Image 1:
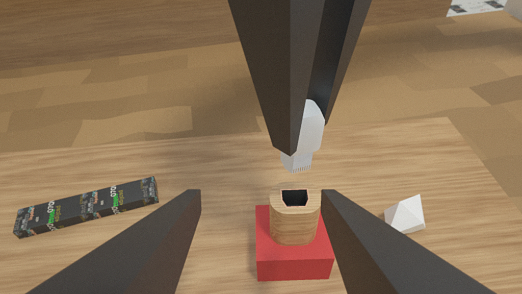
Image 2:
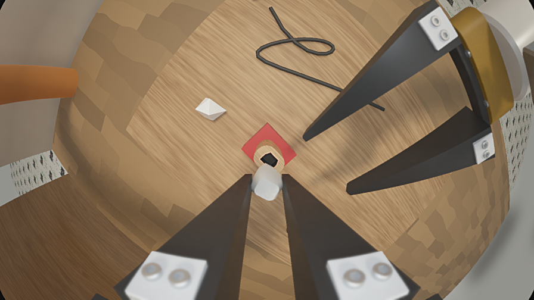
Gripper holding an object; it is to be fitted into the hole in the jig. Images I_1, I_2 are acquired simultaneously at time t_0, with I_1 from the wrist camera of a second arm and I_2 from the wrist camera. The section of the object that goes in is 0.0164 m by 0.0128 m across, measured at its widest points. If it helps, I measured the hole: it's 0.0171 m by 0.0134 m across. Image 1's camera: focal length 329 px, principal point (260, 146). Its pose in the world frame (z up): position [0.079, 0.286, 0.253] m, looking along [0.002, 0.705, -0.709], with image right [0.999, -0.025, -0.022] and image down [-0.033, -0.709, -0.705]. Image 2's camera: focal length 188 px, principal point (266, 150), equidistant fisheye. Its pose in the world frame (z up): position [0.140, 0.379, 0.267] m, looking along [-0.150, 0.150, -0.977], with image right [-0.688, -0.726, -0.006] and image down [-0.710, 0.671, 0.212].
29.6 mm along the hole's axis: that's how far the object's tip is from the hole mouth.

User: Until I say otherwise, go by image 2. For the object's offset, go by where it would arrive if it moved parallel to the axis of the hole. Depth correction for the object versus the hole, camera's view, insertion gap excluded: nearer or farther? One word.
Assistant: nearer
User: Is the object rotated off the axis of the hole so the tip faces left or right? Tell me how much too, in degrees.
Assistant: 1° right
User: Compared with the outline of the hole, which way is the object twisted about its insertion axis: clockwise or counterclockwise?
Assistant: It's twisted counterclockwise.
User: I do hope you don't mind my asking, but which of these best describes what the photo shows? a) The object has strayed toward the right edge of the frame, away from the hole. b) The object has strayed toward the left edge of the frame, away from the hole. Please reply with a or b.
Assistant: b
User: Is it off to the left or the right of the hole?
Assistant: left
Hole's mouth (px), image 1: (295, 197)
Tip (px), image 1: (296, 163)
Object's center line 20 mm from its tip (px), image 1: (299, 140)
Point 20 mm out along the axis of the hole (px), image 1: (296, 178)
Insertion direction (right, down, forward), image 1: [0.02, 0.70, 0.71]
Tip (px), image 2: (267, 171)
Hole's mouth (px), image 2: (269, 160)
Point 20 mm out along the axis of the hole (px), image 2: (270, 166)
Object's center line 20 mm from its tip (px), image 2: (267, 179)
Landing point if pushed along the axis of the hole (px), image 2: (267, 162)
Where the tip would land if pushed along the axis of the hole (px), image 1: (294, 193)
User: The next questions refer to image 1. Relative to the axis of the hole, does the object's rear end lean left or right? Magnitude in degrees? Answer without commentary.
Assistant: 1° right
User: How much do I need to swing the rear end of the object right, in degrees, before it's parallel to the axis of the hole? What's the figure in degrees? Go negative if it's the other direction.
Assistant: -1
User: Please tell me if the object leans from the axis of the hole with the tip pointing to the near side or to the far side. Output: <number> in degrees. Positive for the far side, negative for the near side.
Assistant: 0
